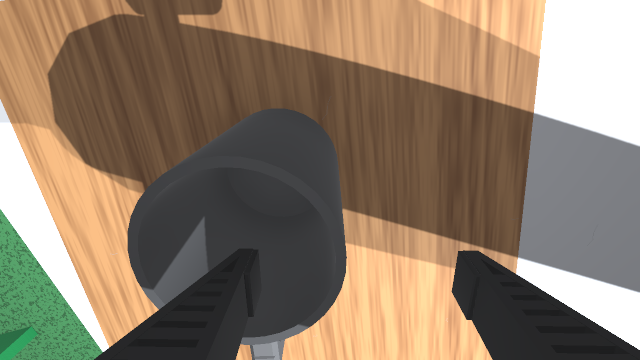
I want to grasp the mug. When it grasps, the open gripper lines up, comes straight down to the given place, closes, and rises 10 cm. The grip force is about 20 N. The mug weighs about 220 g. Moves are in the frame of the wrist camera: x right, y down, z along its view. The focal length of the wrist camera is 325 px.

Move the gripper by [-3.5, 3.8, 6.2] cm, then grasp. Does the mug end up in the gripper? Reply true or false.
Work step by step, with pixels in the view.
Open fingertips: [216, 307] and [341, 308]
Their height above the table: 5.2 cm
Way in: clear.
The fingers overlap it by 3.8 cm from their tips.
Width at the pads: 1.2 cm
Once gripped, the pads press on it head-on.
Weight: about 220 g
Center of mass: [269, 206], 5.4 cm horizontally from the middle of where it's gripped
The pads can hold that.
Answer: true

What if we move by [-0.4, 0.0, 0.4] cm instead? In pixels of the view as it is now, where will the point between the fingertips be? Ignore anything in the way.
[344, 267]

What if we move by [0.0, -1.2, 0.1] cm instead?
[356, 235]
